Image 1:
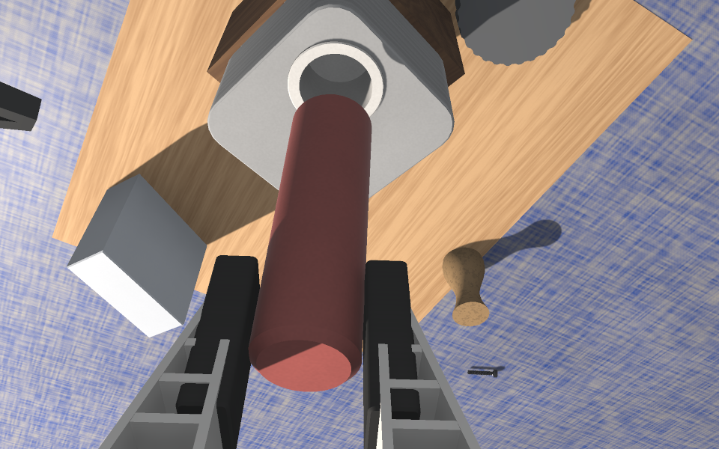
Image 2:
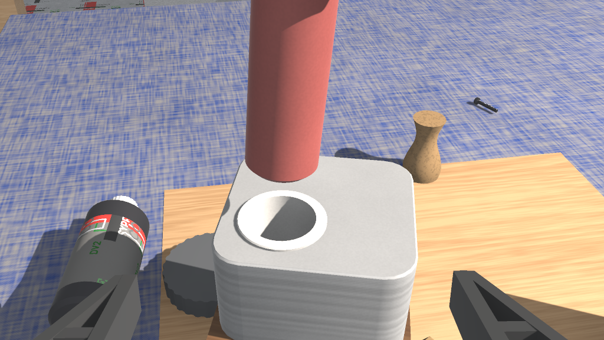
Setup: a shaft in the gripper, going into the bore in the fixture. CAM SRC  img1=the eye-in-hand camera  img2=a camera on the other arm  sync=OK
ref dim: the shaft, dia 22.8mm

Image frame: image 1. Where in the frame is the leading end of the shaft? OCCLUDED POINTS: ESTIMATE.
[332, 123]
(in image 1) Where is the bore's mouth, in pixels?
[335, 87]
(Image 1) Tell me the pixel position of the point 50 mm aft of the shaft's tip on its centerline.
[317, 252]
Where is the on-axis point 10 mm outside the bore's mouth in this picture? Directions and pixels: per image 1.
[334, 104]
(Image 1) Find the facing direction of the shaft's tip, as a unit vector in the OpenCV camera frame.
[0.04, -0.71, 0.70]
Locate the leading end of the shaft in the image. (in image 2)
[281, 165]
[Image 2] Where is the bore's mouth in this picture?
[281, 217]
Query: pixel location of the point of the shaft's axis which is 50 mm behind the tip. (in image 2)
[294, 7]
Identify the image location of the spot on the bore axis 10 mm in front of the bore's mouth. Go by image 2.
[281, 193]
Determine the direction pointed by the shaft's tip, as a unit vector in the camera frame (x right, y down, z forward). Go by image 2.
[-0.09, 0.83, 0.56]
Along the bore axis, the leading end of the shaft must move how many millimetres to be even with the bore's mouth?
21.3 mm
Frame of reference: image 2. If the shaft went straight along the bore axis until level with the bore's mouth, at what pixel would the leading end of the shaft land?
[281, 217]
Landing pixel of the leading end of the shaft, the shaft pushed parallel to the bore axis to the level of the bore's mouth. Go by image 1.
[335, 87]
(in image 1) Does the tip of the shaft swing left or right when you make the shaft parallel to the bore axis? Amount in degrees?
left, 0.9 deg
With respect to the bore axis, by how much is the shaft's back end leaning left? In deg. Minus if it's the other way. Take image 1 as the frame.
0.9
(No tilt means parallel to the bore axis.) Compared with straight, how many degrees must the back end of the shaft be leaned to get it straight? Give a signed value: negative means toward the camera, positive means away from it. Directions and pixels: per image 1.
-4.7°
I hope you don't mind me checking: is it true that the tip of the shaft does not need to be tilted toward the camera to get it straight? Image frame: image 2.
Yes
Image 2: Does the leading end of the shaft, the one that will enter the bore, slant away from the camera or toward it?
toward
